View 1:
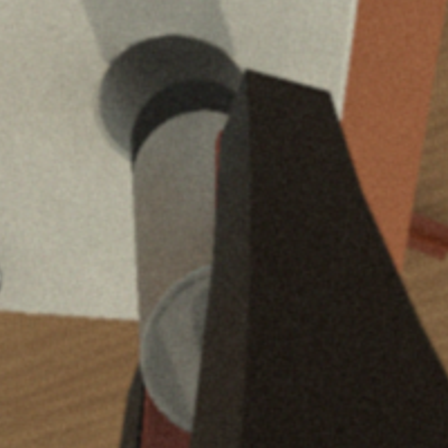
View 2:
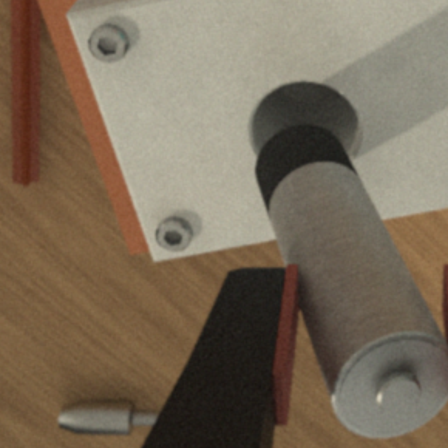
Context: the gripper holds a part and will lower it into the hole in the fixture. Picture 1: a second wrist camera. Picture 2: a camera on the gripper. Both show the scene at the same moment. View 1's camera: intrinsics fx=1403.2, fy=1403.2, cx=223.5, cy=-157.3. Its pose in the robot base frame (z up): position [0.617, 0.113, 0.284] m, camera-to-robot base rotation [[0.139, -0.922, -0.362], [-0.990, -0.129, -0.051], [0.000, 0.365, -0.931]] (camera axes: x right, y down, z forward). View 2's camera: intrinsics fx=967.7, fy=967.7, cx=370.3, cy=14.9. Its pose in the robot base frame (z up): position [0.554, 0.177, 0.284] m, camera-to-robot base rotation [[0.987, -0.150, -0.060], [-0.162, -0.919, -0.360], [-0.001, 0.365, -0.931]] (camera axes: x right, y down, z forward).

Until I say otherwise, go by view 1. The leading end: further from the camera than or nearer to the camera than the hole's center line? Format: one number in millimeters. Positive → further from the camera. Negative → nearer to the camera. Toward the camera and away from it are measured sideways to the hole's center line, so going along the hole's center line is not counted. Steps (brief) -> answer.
View 1: leading end at (195, 141), hole at (173, 104)
View 2: leading end at (300, 164), hole at (305, 131)
Let g be the gap along the axis, d the offset away from view 1's camera, and s the offset to the right in view 1
s ≈ 2.6 mm
In view 1 it looks 3.8 mm out along the axis: 0.53 g + 0.85 d - 0.01 s = 3.8
In view 2 it looks -0.1 mm across the axis (right is positive): -0.92 d + 0.38 s = -0.1
Solving: g = 5.3 mm, d = 1.2 mm
Answer: 1.2
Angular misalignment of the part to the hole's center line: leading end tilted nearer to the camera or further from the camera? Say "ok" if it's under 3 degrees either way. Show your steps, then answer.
If it were straight, the part would be seen about 33° from end-on
It's seen about 18° from end-on
Its back end leans 33 - 18 = 15° nearer to the camera, so its leading end points further from the camera
Answer: further
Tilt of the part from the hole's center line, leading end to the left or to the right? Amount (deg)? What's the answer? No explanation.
left, 4 degrees
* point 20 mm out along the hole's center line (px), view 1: (167, 212)
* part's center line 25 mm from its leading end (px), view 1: (212, 227)
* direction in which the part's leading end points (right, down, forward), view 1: [-0.08, -0.11, 0.99]
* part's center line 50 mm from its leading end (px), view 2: (396, 388)
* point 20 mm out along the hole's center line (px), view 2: (296, 200)
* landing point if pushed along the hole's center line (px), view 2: (302, 147)
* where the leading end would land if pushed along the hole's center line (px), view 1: (196, 115)
